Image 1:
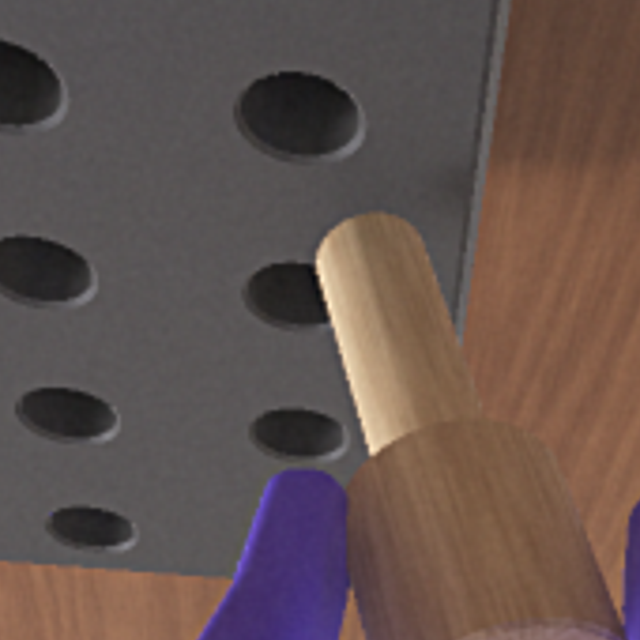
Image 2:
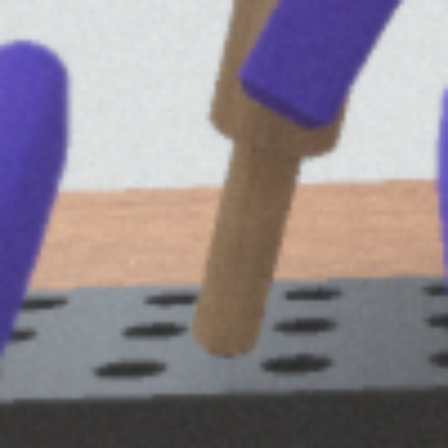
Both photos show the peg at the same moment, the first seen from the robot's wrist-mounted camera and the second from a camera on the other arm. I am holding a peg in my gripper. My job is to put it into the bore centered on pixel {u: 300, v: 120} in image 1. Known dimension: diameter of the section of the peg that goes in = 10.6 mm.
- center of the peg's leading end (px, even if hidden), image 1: (367, 248)
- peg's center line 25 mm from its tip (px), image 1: (421, 413)
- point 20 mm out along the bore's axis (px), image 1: (281, 294)
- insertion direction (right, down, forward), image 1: [0.02, -0.90, 0.45]
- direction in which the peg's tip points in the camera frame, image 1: [-0.26, -0.73, 0.64]
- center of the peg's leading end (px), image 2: (221, 346)
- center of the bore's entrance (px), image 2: (297, 364)
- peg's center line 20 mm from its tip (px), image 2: (248, 232)
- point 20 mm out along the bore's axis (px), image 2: (291, 241)
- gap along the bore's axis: 5.1 mm
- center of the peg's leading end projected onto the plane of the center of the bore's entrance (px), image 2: (223, 377)
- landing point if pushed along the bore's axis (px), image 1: (371, 207)
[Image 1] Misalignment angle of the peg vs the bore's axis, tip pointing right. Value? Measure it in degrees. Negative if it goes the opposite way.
-13
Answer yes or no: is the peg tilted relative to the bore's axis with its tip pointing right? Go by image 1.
no
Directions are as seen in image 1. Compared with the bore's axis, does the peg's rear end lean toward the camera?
yes
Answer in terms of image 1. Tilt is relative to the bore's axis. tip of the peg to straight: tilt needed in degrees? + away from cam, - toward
-17°
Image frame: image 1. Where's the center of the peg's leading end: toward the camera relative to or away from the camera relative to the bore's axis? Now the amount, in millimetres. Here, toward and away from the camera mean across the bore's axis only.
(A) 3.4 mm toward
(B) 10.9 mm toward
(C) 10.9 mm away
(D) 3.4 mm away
C
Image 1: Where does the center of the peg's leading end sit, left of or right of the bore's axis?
right
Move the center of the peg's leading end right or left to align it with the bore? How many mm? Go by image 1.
left, 7.4 mm
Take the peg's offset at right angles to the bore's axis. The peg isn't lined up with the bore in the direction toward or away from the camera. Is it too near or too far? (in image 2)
Too near
